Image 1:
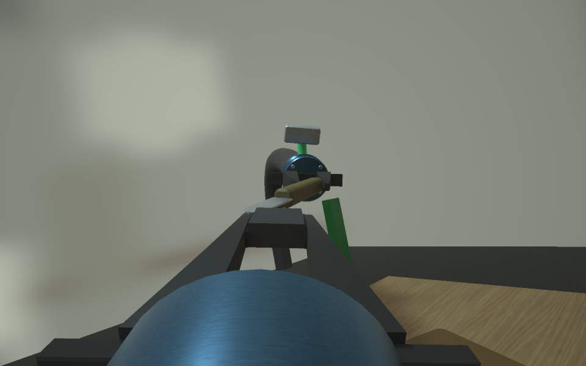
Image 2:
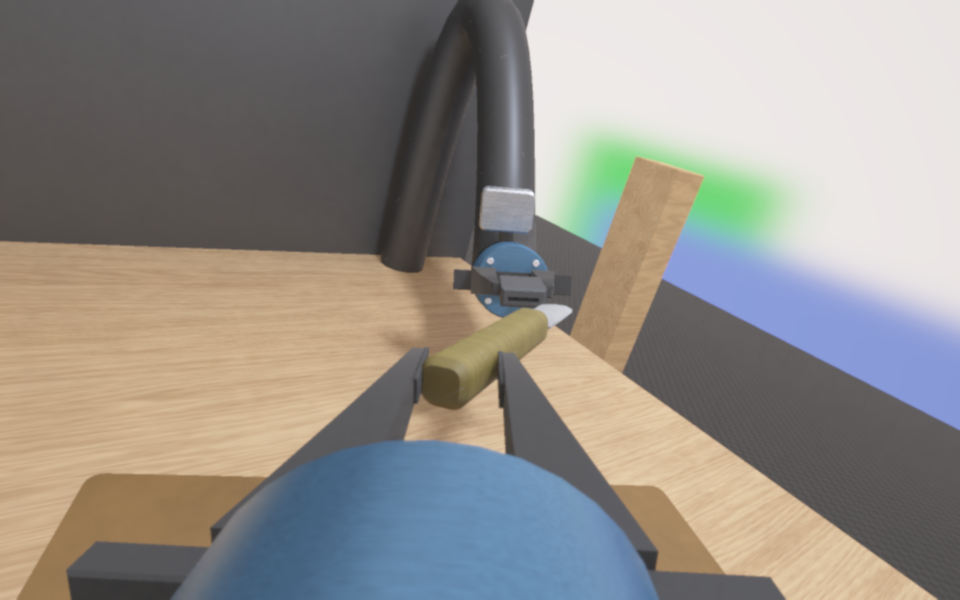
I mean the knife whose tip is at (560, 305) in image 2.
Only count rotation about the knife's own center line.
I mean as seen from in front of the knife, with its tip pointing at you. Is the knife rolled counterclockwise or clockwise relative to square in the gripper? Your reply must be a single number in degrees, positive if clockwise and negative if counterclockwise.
-2

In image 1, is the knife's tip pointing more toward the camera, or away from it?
toward

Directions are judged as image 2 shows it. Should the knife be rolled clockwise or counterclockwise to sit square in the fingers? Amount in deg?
2 degrees counterclockwise
